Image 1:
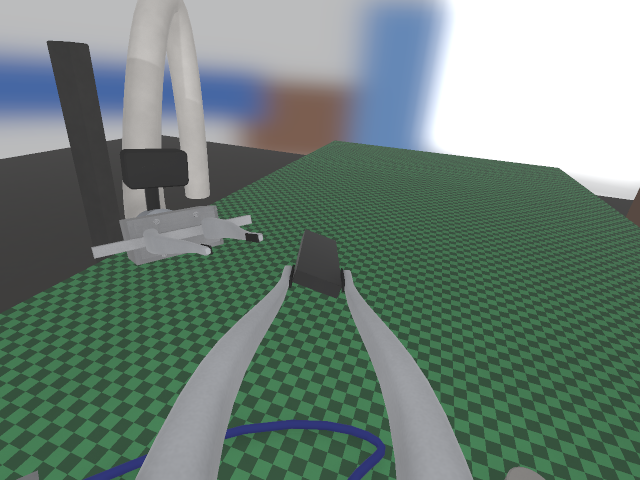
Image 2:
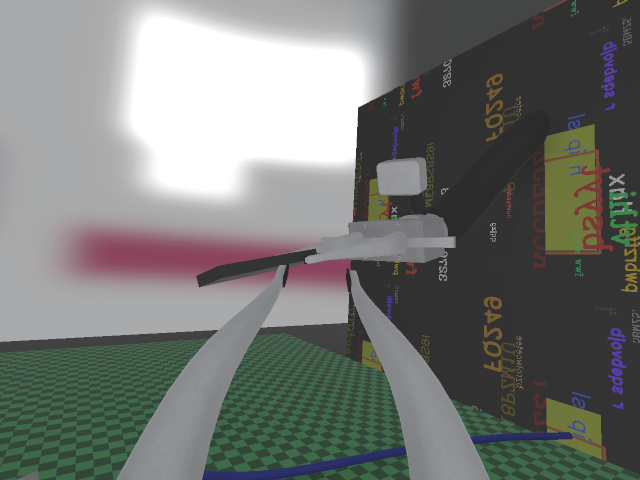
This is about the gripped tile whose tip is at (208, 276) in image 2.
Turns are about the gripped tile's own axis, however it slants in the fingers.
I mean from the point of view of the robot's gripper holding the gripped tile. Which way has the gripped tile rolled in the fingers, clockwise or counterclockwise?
clockwise

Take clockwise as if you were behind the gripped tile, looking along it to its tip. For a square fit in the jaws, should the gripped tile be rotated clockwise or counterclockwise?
counterclockwise

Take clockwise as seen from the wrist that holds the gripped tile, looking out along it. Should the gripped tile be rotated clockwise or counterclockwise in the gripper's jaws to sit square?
counterclockwise

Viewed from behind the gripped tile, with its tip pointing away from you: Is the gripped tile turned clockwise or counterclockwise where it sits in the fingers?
clockwise
